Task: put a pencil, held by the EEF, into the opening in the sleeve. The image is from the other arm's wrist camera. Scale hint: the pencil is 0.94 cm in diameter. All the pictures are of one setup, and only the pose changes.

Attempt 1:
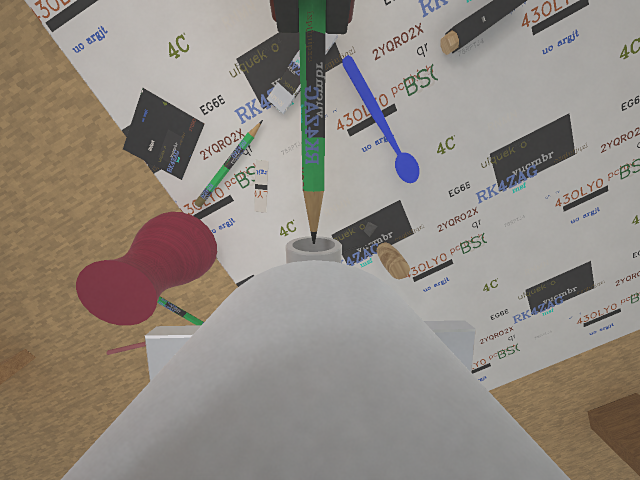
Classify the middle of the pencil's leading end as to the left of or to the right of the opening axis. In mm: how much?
0 mm
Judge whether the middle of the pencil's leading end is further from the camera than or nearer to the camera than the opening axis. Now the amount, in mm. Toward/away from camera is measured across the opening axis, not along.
0 mm
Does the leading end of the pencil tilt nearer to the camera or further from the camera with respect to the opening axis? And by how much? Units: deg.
0°
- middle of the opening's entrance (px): (313, 244)

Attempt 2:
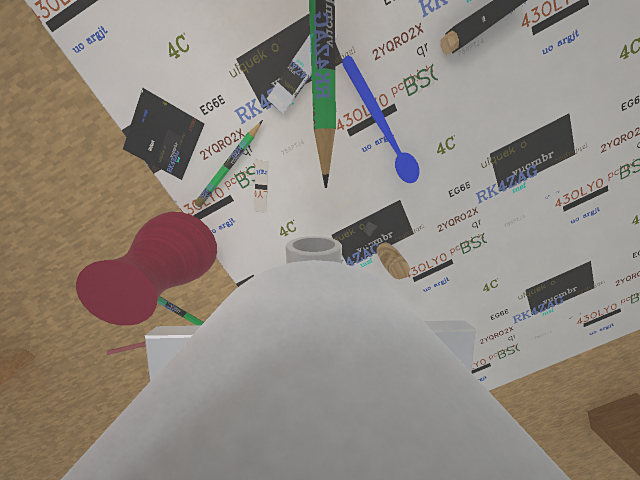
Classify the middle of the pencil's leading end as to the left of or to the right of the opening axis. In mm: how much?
right, 5 mm
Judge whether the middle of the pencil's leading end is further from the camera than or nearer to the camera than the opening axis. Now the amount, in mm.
further, 5 mm
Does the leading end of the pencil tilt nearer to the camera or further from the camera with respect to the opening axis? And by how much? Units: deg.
0°
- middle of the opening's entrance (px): (313, 244)

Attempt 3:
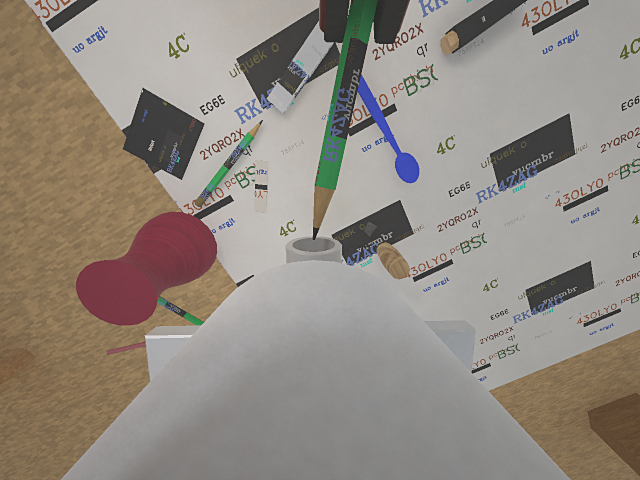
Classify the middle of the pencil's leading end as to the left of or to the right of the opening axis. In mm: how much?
0 mm
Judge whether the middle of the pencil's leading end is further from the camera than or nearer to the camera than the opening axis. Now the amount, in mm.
further, 1 mm
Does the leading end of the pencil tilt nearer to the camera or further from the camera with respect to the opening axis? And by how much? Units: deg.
nearer, 3°
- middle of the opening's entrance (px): (313, 244)

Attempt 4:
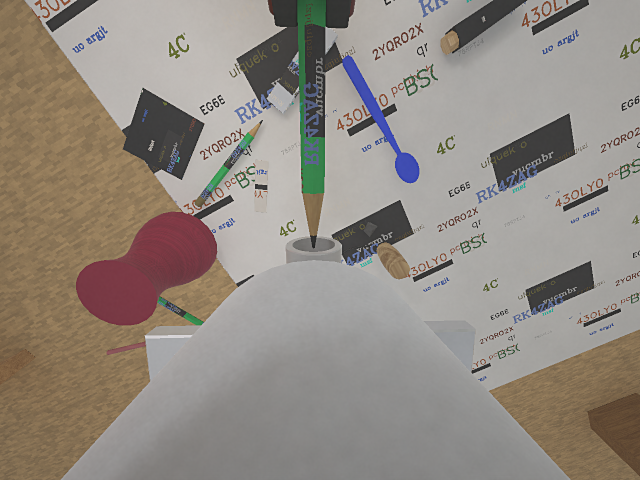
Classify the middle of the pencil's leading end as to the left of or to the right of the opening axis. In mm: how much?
0 mm
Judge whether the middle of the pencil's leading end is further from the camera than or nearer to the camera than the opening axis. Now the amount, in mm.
nearer, 5 mm
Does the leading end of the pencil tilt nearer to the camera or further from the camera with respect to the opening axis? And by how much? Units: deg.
0°
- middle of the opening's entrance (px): (313, 244)

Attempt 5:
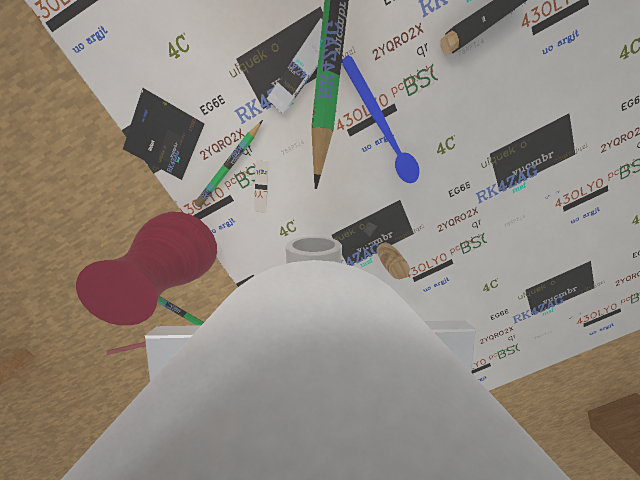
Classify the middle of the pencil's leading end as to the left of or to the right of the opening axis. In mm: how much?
right, 1 mm
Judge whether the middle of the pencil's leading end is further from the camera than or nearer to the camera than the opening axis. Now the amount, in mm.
further, 2 mm
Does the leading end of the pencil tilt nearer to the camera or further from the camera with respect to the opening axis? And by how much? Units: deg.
nearer, 9°
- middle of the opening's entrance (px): (313, 244)

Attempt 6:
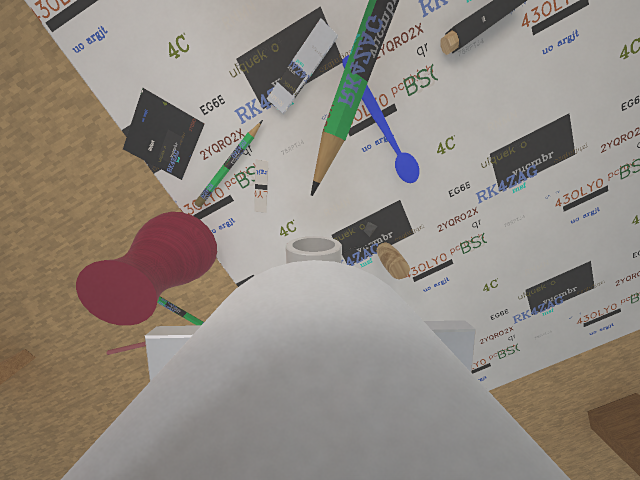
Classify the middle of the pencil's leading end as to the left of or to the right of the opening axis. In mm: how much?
left, 1 mm
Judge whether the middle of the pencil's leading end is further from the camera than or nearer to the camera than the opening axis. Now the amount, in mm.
nearer, 5 mm
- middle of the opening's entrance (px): (313, 244)
